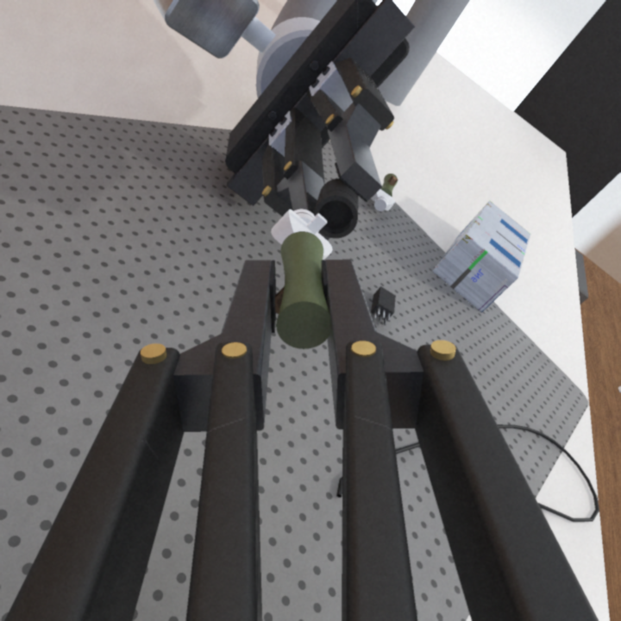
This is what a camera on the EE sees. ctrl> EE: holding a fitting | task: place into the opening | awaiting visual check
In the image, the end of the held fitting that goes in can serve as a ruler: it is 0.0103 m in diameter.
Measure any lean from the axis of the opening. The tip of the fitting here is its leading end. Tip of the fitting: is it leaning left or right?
Left.
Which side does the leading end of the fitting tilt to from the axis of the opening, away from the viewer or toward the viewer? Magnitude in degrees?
1° toward
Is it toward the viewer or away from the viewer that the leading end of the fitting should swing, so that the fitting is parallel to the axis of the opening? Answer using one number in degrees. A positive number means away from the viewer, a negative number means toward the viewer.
1
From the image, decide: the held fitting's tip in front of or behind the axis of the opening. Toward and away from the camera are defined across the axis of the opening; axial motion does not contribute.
Behind
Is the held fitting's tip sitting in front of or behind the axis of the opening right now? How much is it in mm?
4.2 mm behind
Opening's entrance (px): x=335, y=217
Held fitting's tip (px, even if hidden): x=301, y=223
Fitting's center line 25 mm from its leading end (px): x=302, y=254
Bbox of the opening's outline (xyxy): [318, 200, 352, 233]
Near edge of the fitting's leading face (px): x=304, y=209
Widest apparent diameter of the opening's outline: 35 px
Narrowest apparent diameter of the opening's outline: 33 px
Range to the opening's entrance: 17.6 cm
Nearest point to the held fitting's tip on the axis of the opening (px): x=335, y=219
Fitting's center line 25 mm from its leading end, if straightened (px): x=292, y=250
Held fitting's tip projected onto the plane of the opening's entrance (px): x=302, y=221
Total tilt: 7°
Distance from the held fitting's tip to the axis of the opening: 11.5 mm
